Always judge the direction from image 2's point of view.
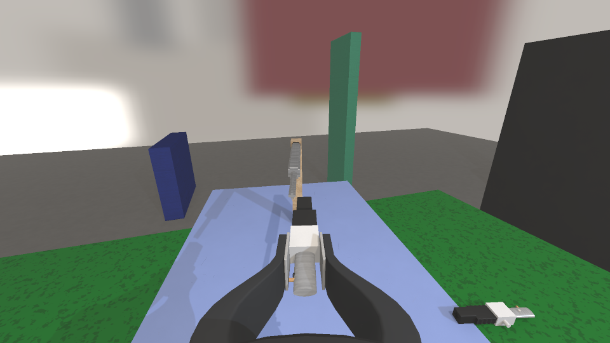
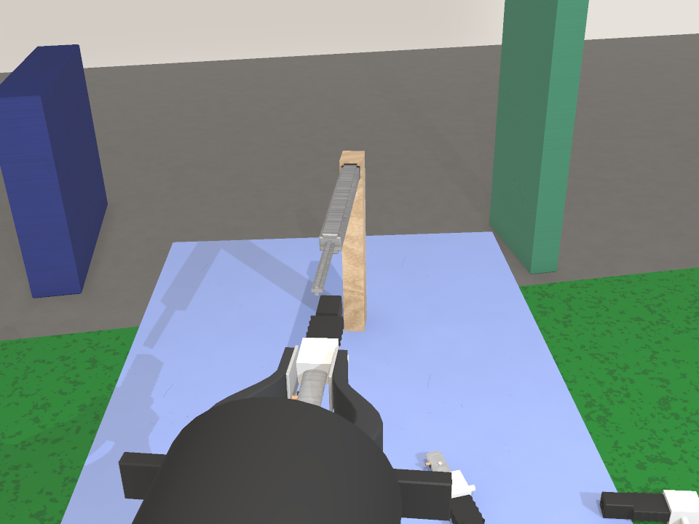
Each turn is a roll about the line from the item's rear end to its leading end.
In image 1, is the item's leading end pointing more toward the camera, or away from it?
away
